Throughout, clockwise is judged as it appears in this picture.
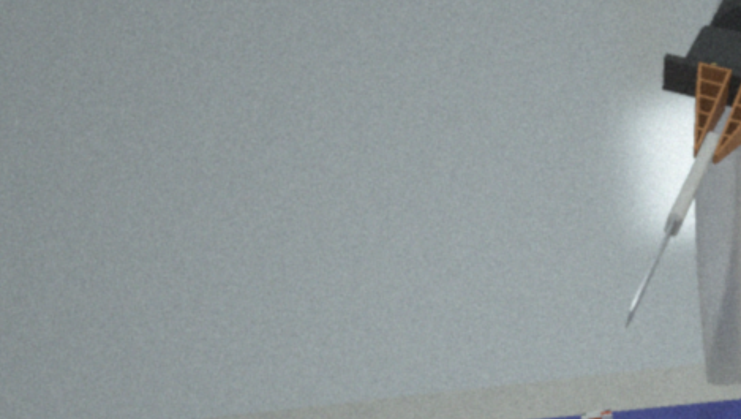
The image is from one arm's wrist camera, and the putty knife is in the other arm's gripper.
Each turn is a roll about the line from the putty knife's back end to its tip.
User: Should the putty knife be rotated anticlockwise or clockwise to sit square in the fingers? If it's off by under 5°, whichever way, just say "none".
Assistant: anticlockwise
